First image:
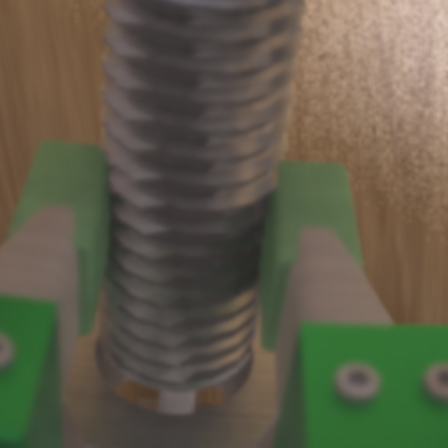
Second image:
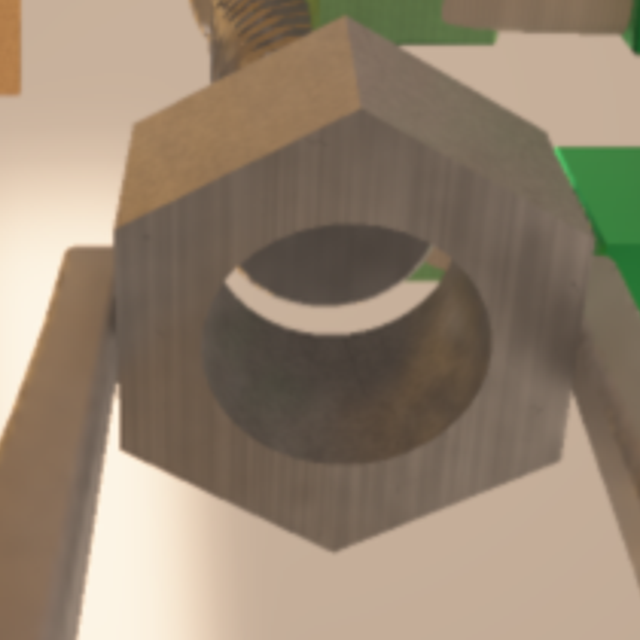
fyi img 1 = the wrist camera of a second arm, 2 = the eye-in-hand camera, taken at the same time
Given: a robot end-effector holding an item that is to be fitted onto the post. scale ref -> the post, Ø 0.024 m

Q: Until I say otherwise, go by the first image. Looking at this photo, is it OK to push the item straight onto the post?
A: Yes. It's lined up and straight, so push it straight on.
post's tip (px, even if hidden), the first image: (176, 337)
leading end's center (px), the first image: (174, 351)
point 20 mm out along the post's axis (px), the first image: (168, 415)
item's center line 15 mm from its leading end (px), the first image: (169, 407)
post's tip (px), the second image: (330, 213)
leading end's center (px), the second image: (333, 229)
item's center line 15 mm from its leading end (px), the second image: (342, 314)
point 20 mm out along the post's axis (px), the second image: (349, 325)
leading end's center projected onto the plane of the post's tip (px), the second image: (330, 213)
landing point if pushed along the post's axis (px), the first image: (175, 337)
